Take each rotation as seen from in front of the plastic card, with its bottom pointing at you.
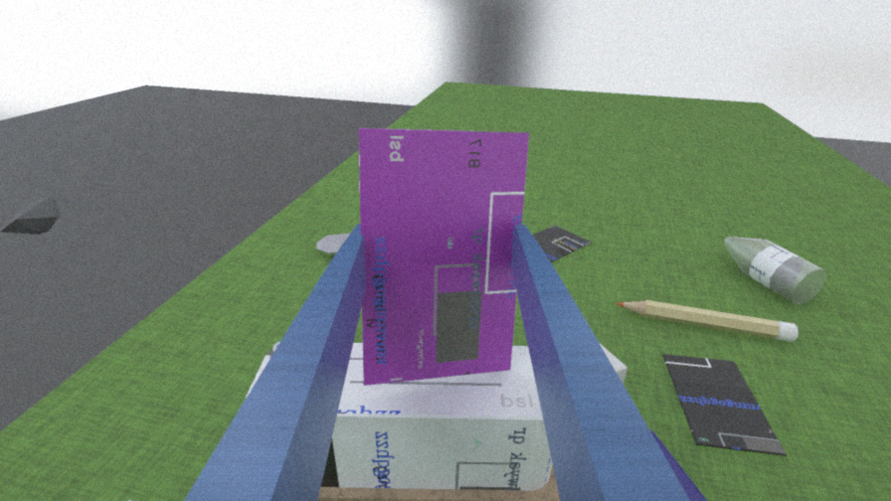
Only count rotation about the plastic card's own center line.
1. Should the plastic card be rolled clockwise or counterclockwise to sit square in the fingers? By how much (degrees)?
13.7° counterclockwise
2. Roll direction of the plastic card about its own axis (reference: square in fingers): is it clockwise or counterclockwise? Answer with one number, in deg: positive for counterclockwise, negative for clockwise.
-13.7
